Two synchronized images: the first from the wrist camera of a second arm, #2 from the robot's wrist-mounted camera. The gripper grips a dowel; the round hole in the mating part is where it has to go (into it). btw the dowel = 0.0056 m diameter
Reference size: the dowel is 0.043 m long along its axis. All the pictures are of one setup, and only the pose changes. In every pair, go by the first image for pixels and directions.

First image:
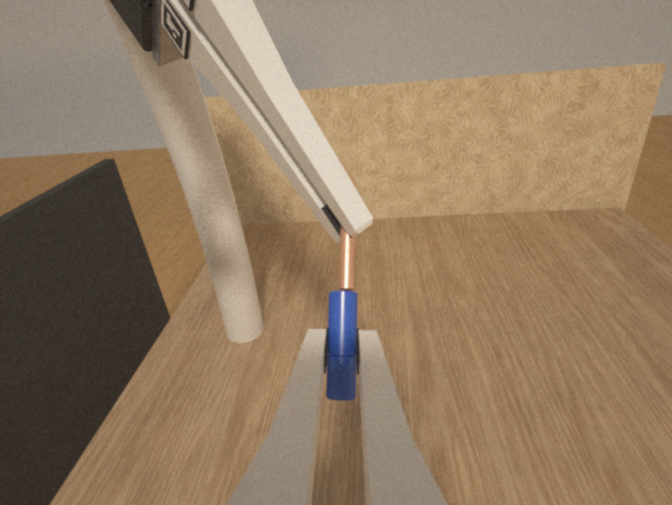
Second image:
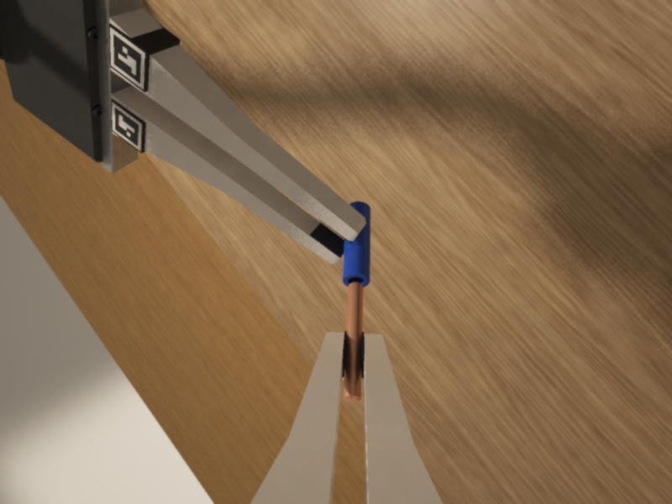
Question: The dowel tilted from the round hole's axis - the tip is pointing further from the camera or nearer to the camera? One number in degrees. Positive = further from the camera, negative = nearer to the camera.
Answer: 0
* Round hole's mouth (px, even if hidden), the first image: [343, 292]
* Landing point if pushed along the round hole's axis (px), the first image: [346, 292]
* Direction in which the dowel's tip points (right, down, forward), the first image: [-0.03, 0.98, -0.20]
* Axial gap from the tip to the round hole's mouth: 0.0006 m

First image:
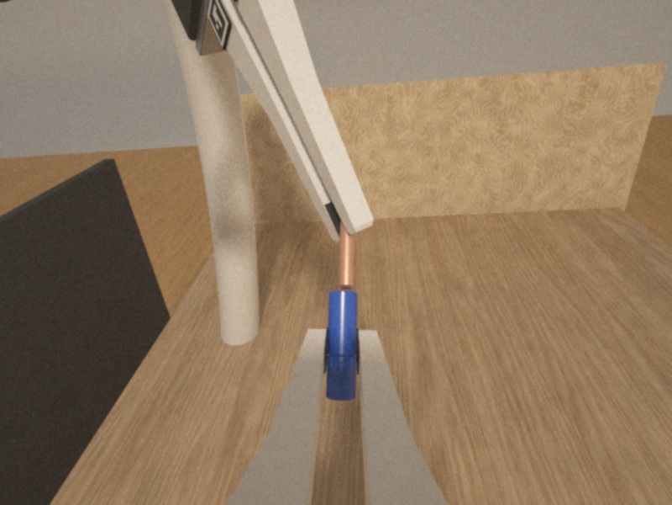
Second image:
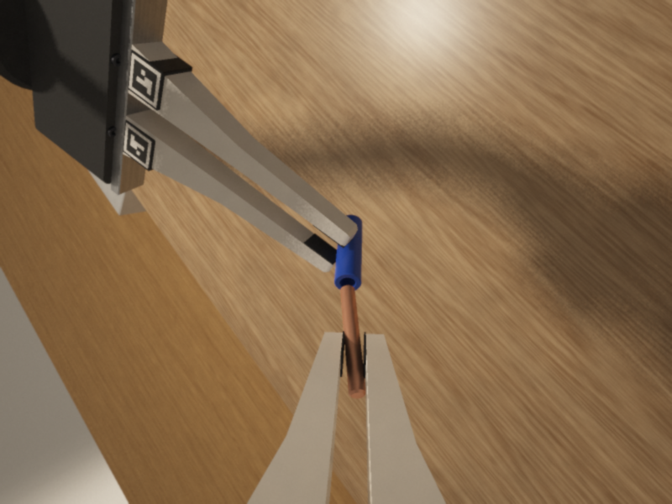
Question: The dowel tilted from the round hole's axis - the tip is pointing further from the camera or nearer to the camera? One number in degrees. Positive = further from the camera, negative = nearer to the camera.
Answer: -7
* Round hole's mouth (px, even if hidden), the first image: [343, 292]
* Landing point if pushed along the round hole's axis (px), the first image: [346, 292]
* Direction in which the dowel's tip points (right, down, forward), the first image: [-0.02, 0.95, -0.32]
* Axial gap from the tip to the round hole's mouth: 0.0016 m

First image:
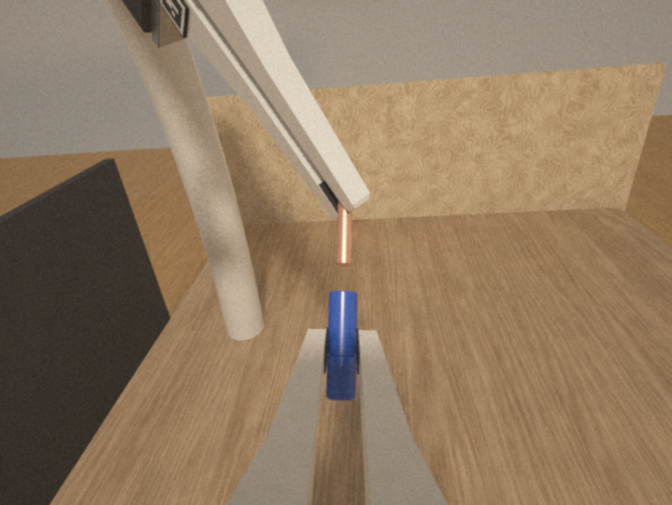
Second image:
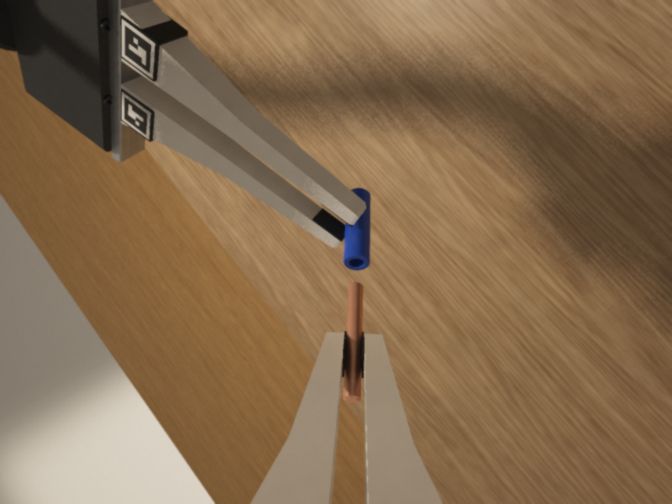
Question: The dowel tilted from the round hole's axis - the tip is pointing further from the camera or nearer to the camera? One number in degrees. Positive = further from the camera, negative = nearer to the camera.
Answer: 0
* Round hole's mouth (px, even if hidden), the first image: [343, 292]
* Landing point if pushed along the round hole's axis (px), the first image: [343, 292]
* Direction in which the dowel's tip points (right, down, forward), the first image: [-0.02, 0.98, -0.20]
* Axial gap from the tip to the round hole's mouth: 0.0099 m
